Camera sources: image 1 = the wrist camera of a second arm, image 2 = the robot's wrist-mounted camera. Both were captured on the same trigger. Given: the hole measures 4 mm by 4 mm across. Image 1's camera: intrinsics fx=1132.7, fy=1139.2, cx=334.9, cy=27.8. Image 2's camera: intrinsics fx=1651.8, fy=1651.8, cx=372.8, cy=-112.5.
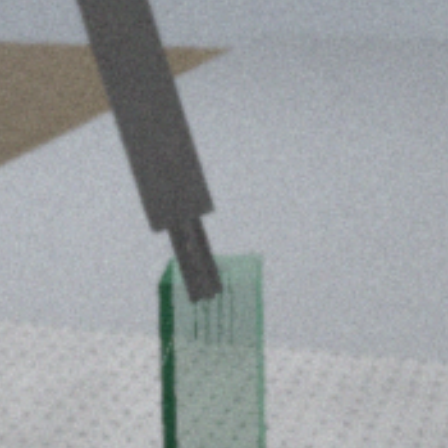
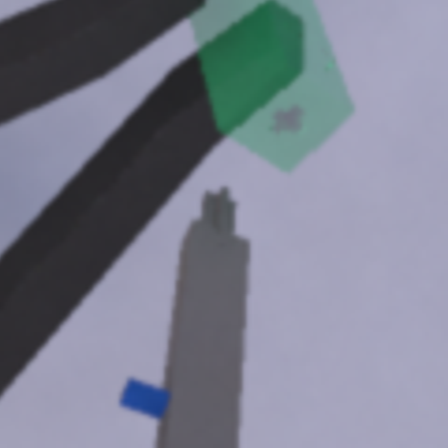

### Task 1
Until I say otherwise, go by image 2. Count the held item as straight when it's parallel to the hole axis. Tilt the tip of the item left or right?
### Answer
Left

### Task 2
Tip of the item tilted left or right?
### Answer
Right

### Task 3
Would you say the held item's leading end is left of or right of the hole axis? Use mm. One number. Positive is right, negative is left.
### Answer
-9.3

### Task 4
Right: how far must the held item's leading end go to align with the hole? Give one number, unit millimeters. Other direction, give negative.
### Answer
9.3

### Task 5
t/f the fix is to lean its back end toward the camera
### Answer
false

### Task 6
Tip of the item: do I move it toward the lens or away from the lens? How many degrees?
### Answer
Toward the lens, 13°

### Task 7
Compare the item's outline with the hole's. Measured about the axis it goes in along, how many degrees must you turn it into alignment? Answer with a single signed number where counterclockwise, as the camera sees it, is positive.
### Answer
-19 degrees

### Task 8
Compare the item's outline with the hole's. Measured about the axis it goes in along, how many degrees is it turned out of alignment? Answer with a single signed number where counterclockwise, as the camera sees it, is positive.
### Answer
+19 degrees

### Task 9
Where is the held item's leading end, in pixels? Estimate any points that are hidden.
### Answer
(219, 199)

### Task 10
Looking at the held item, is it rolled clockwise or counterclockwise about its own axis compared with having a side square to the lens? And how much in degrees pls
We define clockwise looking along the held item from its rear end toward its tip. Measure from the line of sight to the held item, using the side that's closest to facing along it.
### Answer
Can't tell exactly from this view: somewhere between 29 degrees clockwise and 6 degrees counterclockwise. I'd look again from closer, or from another side.

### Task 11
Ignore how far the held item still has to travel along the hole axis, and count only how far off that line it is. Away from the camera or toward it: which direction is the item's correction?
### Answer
Toward the camera.

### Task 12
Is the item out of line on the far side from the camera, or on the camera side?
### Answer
On the far side from the camera, 7.2 mm.

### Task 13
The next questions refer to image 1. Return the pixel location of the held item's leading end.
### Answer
(207, 296)

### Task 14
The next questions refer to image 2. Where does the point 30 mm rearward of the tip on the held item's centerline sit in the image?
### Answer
(203, 370)

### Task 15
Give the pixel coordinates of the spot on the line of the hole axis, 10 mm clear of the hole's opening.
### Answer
(307, 181)

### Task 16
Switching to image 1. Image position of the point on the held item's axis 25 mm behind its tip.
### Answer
(132, 62)

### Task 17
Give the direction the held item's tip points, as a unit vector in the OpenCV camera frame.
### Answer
[0.29, 0.95, 0.10]

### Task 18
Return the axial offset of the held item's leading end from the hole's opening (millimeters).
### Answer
0.7 mm

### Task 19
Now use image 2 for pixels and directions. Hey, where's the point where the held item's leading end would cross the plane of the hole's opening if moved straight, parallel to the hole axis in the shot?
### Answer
(218, 195)

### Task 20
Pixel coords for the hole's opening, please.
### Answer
(287, 121)

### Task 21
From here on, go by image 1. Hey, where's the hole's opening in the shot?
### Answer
(212, 268)

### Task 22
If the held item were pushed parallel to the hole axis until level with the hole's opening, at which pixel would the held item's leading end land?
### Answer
(207, 303)

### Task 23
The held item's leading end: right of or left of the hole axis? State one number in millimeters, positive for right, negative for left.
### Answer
-0.6
